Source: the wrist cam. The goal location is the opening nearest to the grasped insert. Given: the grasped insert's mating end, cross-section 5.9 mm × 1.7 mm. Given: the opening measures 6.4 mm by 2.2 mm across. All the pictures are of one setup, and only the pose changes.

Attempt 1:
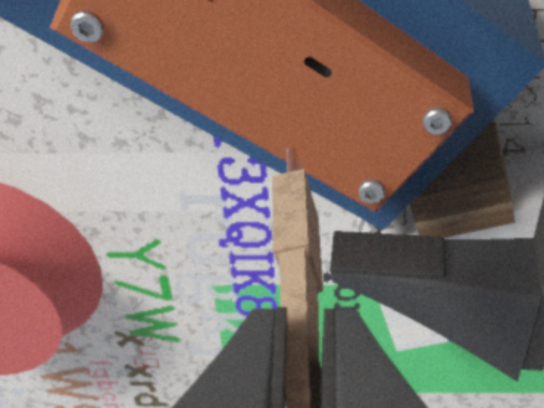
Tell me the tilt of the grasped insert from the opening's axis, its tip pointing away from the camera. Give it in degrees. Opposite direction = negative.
2.7
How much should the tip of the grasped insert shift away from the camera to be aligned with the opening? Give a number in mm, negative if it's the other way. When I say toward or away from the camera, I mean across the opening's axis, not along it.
-1
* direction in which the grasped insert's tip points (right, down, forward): [-0.06, -0.75, 0.66]

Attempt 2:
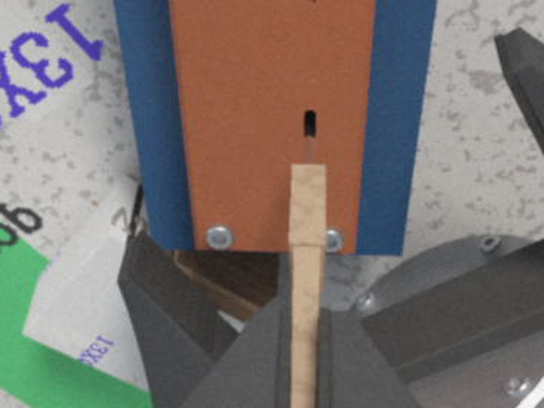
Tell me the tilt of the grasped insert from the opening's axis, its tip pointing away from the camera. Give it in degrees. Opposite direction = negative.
0.0
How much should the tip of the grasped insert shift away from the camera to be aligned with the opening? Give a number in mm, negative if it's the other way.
0
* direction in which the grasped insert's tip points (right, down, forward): [-0.01, -0.78, 0.62]

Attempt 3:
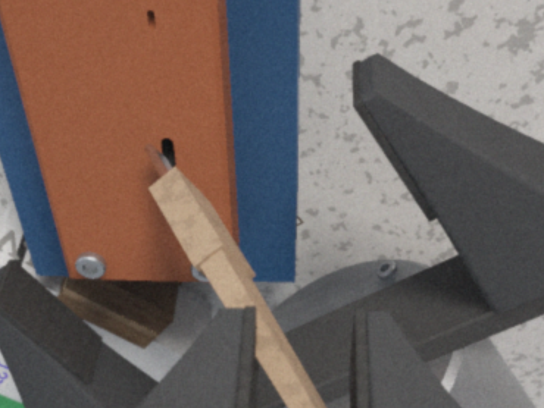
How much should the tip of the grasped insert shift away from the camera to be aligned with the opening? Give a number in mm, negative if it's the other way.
2
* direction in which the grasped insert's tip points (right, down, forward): [-0.46, -0.73, 0.51]

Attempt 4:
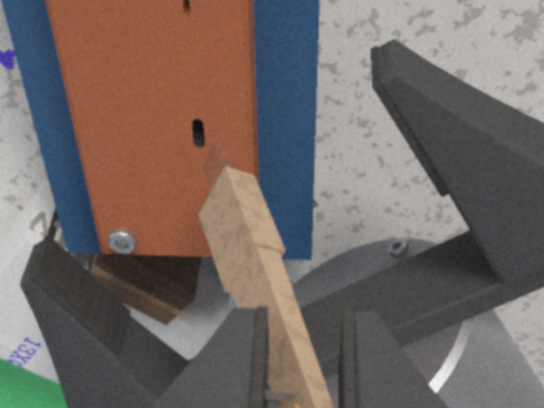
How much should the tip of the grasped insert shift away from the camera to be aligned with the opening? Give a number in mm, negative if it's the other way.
5
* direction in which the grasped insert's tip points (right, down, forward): [-0.31, -0.74, 0.59]

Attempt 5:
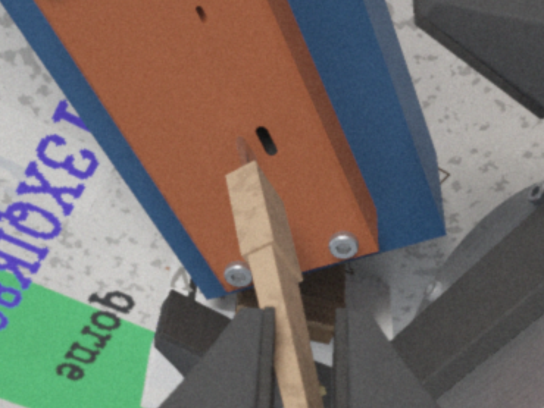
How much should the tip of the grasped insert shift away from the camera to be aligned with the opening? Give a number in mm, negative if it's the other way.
-2
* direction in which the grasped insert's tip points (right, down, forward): [-0.20, -0.78, 0.60]

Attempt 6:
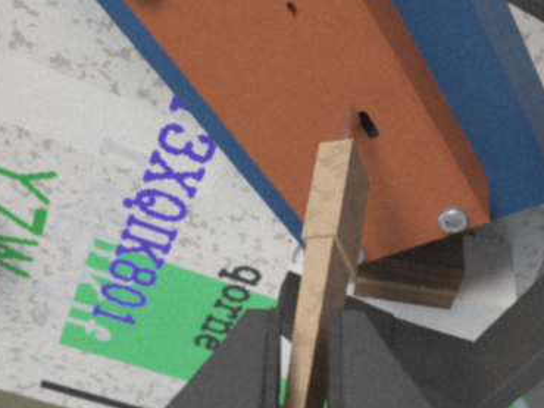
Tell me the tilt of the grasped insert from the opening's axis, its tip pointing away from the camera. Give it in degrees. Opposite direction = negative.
-5.0
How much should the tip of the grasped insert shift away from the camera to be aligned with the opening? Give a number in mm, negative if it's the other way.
4
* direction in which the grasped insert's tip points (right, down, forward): [0.13, -0.87, 0.48]

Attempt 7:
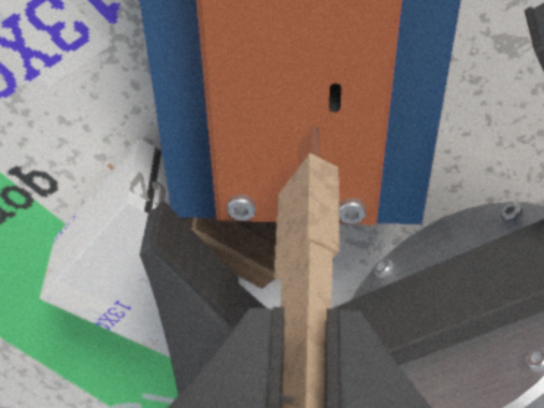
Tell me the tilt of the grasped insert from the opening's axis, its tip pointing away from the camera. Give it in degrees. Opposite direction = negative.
1.0
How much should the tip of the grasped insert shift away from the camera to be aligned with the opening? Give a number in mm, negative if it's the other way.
-1
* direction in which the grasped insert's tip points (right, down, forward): [-0.01, -0.81, 0.58]

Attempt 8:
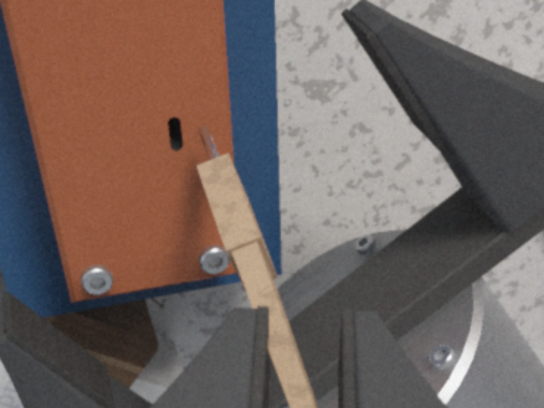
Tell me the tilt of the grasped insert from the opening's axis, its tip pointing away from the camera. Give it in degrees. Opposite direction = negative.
-11.4
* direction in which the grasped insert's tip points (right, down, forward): [-0.31, -0.79, 0.52]
